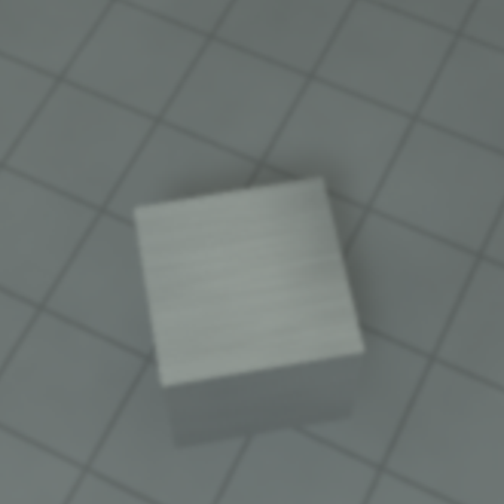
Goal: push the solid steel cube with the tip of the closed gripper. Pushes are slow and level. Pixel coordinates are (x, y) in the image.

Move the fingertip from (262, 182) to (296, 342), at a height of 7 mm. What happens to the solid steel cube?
It slides, and turns clockwise by about 35° (seen from above).

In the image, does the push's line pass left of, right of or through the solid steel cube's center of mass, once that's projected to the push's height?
Right of it

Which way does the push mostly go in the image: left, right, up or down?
down
